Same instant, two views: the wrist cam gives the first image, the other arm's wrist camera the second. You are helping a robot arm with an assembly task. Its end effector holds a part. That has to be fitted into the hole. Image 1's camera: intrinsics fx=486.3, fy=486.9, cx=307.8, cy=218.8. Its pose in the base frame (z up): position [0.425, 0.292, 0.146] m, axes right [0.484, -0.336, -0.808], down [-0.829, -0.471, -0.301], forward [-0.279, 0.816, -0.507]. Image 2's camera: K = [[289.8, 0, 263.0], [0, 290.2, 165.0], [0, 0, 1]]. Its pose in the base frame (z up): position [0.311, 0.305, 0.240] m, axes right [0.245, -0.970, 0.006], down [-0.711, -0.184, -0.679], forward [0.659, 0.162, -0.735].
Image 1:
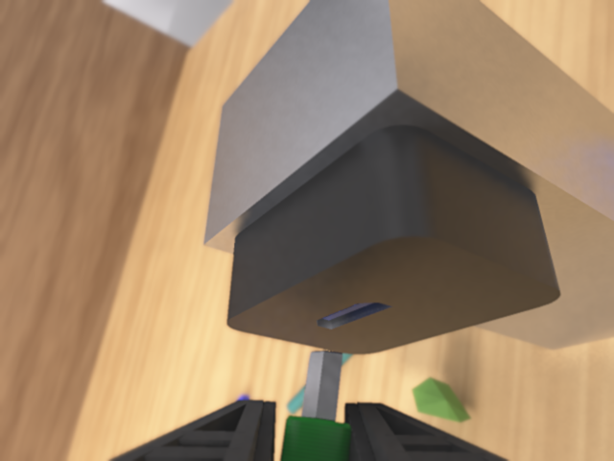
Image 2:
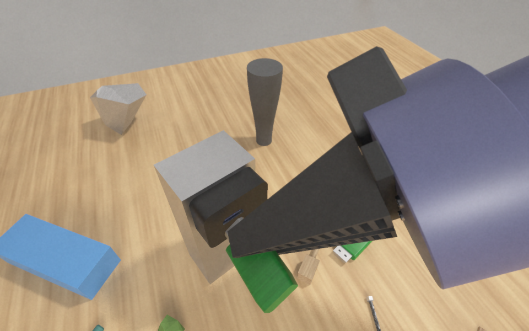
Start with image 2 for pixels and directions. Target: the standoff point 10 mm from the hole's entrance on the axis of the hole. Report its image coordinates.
[243, 228]
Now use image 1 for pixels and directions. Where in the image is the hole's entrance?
[348, 315]
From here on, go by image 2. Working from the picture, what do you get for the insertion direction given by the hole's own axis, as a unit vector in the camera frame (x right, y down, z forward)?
[-0.64, -0.57, 0.52]
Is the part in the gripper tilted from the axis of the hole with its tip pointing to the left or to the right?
right
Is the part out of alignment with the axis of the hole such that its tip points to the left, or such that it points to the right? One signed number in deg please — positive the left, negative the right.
-6
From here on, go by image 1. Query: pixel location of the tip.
[324, 358]
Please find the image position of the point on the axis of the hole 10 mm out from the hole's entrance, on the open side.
[349, 383]
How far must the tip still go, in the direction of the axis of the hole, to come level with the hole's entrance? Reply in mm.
6.0 mm
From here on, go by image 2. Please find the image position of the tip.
[233, 225]
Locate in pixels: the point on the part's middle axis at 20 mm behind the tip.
[251, 253]
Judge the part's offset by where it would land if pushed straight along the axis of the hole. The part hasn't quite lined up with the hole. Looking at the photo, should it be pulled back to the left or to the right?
It should be pulled back to the right.
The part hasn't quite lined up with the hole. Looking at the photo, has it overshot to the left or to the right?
It has overshot to the left.
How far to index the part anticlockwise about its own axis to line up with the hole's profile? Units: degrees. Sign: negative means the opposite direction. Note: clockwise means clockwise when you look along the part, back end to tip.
-34
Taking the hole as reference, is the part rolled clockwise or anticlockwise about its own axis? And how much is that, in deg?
anticlockwise, 34°
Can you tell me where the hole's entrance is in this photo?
[233, 216]
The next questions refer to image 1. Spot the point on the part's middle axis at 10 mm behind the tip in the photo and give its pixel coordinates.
[315, 429]
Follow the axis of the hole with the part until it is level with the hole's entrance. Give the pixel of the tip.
[324, 320]
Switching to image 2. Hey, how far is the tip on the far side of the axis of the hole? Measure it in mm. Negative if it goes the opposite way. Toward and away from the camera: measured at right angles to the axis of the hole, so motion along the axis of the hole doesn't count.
-2.7
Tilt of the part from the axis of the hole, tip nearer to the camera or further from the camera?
further
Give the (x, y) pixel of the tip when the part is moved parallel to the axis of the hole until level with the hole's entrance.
[227, 218]
